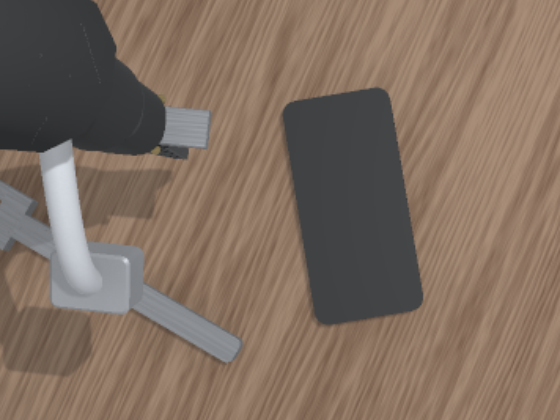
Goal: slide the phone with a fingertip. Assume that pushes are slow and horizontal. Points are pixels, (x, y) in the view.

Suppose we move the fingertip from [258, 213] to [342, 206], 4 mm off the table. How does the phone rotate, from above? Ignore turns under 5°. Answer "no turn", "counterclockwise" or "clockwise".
no turn
